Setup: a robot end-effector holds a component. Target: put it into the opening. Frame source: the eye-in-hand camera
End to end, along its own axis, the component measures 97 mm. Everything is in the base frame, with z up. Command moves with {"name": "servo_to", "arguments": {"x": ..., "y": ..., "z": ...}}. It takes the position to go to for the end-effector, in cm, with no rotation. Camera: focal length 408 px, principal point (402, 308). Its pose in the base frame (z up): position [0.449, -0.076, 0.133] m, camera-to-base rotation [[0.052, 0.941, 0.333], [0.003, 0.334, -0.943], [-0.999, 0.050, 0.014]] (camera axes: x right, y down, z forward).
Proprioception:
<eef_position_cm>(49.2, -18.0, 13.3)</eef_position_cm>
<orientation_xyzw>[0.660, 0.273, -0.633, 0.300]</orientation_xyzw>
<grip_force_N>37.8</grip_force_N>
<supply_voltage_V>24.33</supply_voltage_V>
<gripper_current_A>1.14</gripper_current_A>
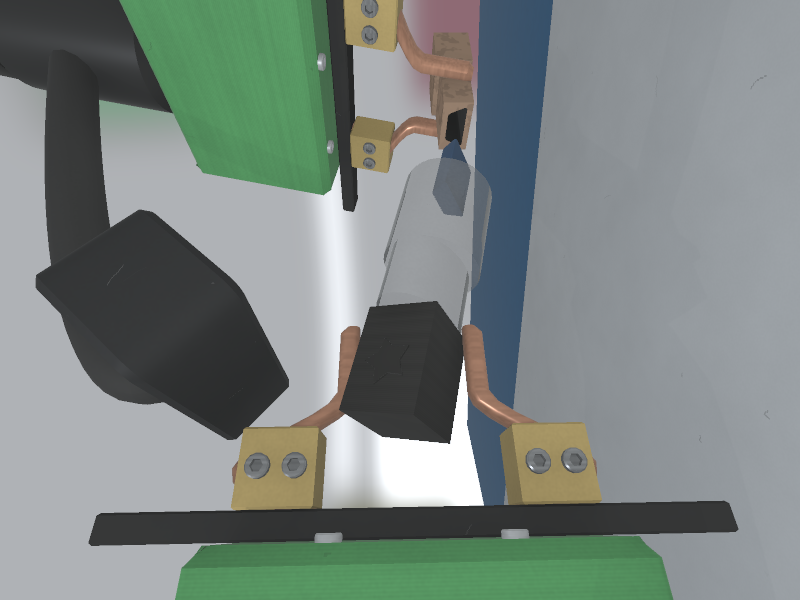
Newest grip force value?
37.8 N
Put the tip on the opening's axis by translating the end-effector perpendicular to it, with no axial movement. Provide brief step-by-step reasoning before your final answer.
Now at (49.2, -18.0, 13.3)
Move by (-0.3, 0.2, 0.0)
x: 49.2 - 0.3 = 48.9
y: -18.0 + 0.2 = -17.8
z: 13.3 + 0.0 = 13.3
Answer: {"name": "servo_to", "arguments": {"x": 48.9, "y": -17.8, "z": 13.3}}
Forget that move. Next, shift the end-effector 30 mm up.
{"name": "servo_to", "arguments": {"x": 49.2, "y": -18.0, "z": 16.3}}
